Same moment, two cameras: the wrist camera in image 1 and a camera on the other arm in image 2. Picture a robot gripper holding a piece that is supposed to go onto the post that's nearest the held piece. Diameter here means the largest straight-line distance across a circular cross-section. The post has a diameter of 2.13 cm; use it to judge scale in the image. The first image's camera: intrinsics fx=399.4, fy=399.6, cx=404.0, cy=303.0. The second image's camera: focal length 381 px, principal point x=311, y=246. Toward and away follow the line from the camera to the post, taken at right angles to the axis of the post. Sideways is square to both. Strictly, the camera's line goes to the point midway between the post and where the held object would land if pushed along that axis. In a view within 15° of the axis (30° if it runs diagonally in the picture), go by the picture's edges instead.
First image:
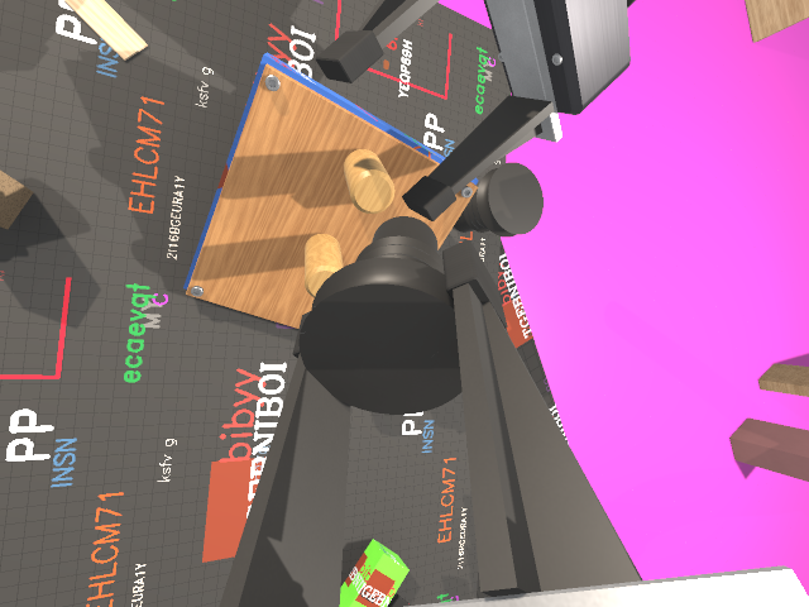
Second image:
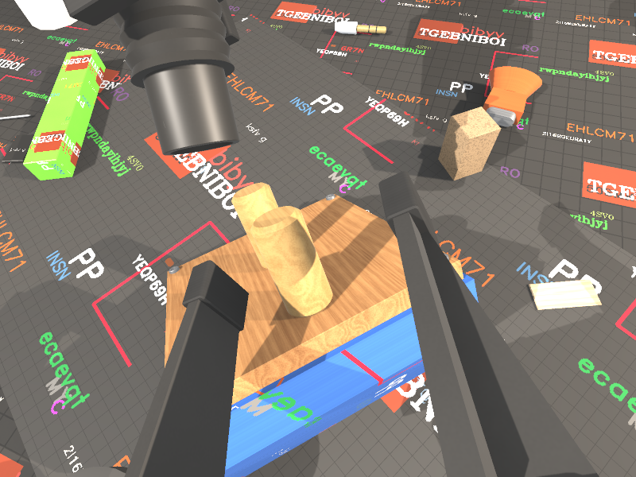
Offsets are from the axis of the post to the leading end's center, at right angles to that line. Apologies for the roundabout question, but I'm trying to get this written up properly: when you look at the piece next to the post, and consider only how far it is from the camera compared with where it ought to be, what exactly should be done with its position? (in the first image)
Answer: Move it closer to the camera
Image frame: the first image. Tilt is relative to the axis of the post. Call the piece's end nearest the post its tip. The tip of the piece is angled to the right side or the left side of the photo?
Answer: It is angled to the right side.
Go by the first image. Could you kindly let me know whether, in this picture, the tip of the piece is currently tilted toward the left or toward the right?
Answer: The tip is tilted toward the right.
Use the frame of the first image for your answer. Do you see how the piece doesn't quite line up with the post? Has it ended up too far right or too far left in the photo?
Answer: It's ended up too far right.
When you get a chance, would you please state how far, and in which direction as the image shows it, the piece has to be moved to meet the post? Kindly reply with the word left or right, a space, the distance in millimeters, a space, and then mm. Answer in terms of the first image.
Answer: left 3 mm
